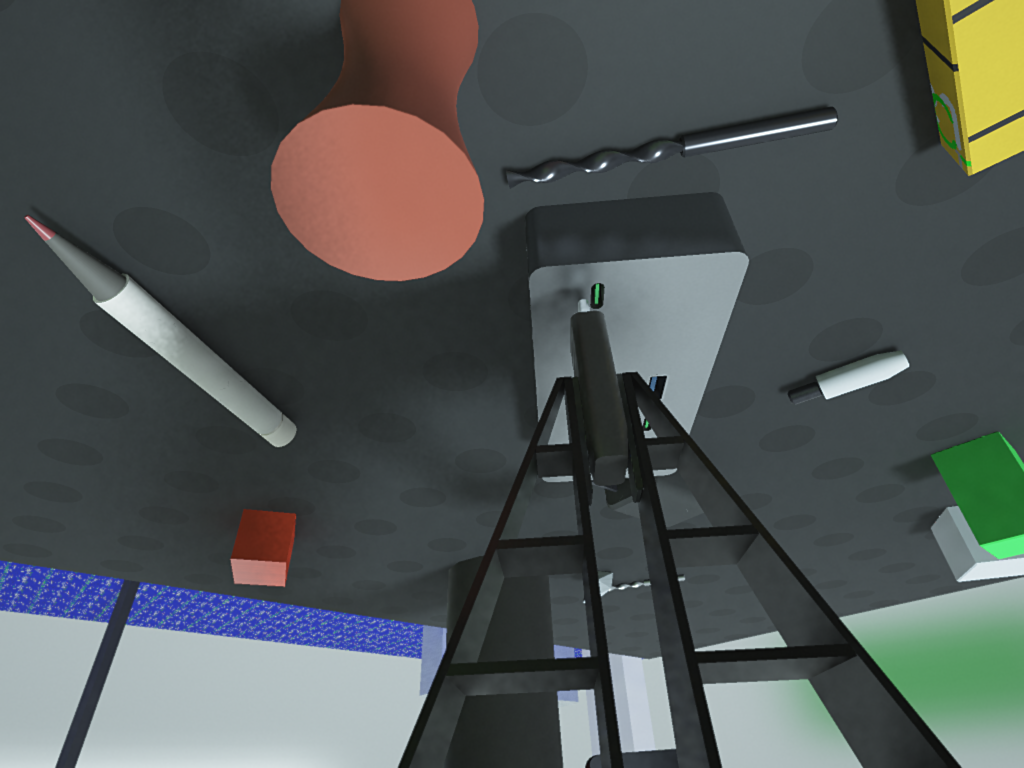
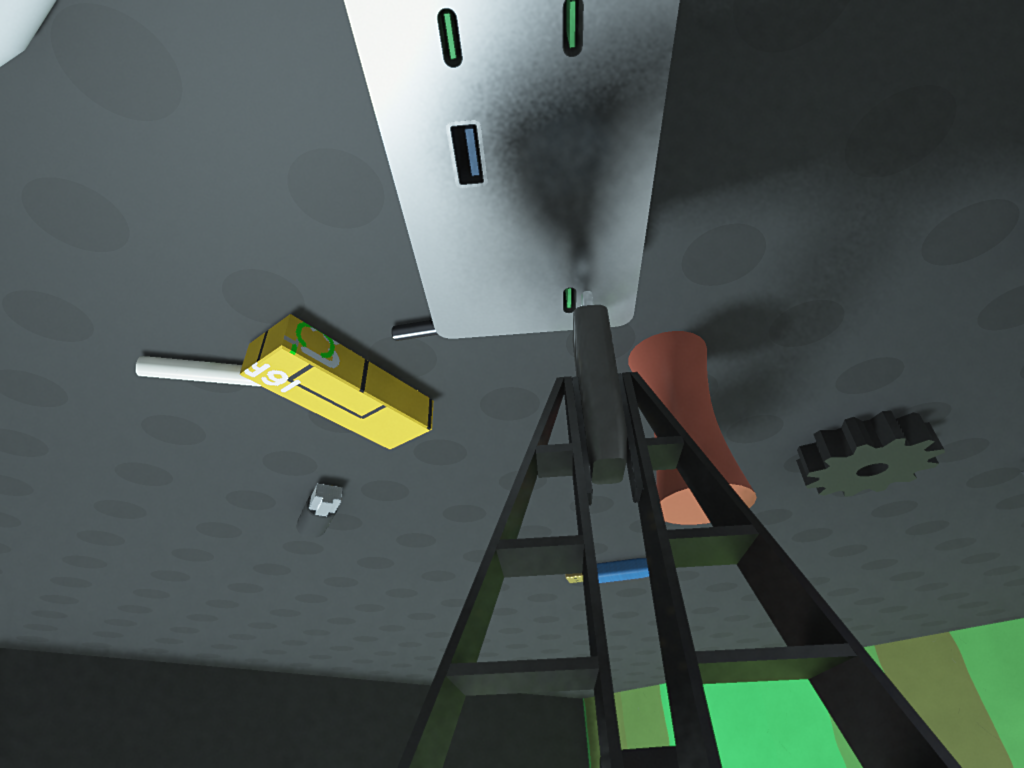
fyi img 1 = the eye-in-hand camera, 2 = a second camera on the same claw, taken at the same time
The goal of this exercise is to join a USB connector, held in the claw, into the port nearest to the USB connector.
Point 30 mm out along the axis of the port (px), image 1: (614, 398)
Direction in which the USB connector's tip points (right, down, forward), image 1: [-0.04, -0.77, 0.63]
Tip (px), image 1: (582, 310)

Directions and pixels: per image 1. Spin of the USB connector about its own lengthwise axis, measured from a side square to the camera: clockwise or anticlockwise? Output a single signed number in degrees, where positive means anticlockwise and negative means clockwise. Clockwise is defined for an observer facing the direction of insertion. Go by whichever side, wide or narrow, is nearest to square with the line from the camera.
-7.9
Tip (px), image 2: (586, 302)
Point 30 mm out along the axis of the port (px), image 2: (582, 402)
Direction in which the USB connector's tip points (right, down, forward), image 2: [-0.02, -0.82, 0.57]
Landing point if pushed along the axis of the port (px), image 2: (585, 294)

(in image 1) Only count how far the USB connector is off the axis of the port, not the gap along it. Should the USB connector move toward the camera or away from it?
toward
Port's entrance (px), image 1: (597, 296)
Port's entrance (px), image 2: (569, 300)

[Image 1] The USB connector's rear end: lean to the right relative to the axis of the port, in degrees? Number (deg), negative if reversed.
1.0

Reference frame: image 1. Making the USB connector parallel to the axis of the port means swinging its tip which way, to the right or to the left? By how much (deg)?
1.0 deg right
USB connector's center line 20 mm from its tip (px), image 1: (593, 374)

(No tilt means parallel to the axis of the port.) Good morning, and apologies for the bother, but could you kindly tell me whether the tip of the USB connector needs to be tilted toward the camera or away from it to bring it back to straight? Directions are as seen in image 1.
Toward

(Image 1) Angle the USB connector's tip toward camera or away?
toward
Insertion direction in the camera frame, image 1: [-0.03, -0.80, 0.60]
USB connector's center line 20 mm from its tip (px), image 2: (595, 370)
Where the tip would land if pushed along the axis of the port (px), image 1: (581, 302)
